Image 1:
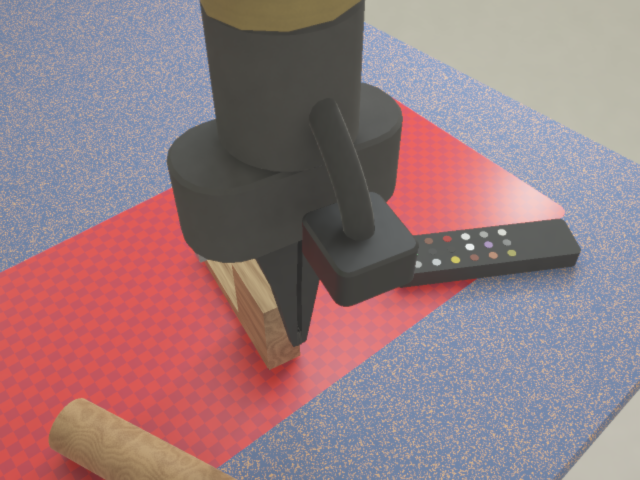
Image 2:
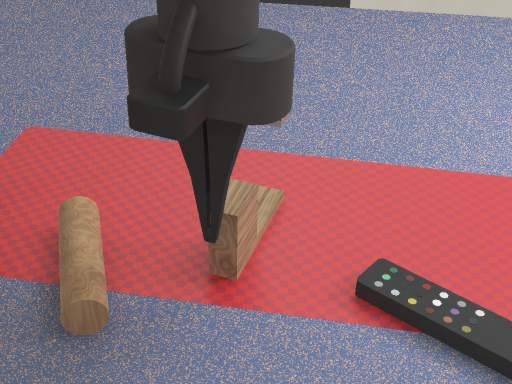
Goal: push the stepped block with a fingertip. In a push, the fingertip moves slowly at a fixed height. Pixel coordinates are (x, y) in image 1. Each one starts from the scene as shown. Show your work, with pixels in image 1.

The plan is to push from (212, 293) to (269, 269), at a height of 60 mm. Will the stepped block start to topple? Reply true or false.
Center of mass: (259, 302)
The push is 60 mm up, and the edge of the base is 13 mm past the center of mass.
Tipping takes table friction over about 0.2, and most tables have more.
Answer: true

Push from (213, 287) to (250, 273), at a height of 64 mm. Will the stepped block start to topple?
Center of mass: (259, 302)
The push is 64 mm up, and the edge of the base is 13 mm past the center of mass.
Tipping takes table friction over about 0.2, and most tables have more.
Answer: Yes

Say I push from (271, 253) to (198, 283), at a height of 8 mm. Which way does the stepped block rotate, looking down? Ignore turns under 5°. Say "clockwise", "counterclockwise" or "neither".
Center of mass: (259, 302)
Looking along the push, its line passes 57 mm right of the center of mass.
Pushing on the right turns it counterclockwise.
Answer: counterclockwise

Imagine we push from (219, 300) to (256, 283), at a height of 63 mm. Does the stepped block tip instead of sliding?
Center of mass: (259, 302)
The push is 63 mm up, and the edge of the base is 15 mm past the center of mass.
Tipping takes table friction over about 0.2, and most tables have more.
Answer: Yes

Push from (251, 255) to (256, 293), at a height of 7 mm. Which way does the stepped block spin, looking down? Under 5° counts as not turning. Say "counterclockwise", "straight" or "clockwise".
Center of mass: (259, 302)
The line of the push goes through the center of mass.
The fingertip meets that side 71° from head-on, so it slides along it, and the force ends up right of the center of mass.
That turns it counterclockwise.
Answer: counterclockwise
